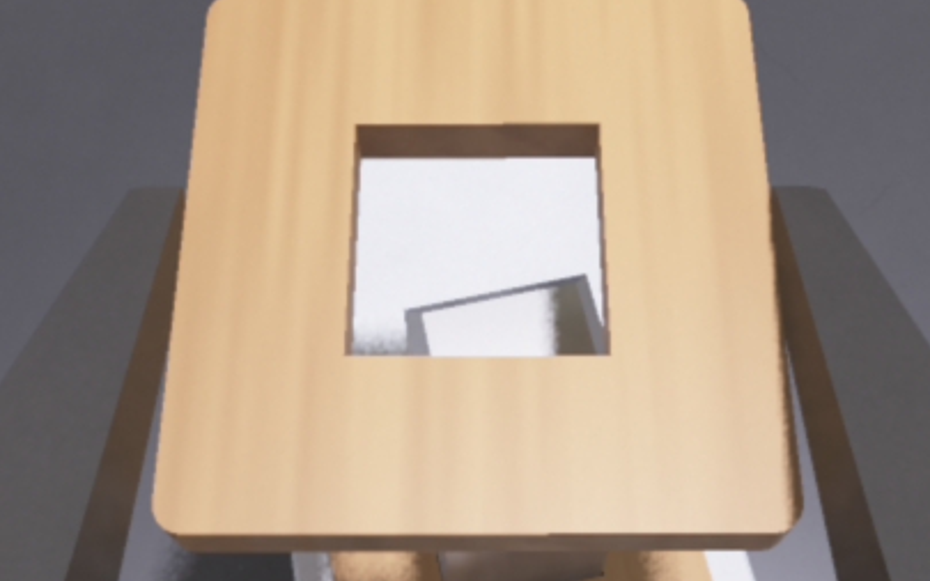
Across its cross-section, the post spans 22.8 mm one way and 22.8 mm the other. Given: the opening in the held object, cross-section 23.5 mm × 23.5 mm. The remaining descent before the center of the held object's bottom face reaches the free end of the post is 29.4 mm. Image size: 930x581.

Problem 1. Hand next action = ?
Tilt the held object's top 4 deg away from the camera, pivoting on its leading end. Roll it 12 deg counterclockwise, as seen from its top. Move the held object 5 mm right and 2 mm away from the camera. Then slide it straight on.
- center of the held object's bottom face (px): [478, 266]
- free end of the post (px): [517, 369]
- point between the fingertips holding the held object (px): [477, 207]
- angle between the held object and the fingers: 68 deg
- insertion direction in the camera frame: [0.00, 0.53, 0.85]
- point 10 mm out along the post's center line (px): [520, 333]
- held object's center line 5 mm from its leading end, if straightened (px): [478, 241]
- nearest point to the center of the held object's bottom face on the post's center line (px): [525, 249]
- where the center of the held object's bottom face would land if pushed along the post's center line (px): [477, 384]
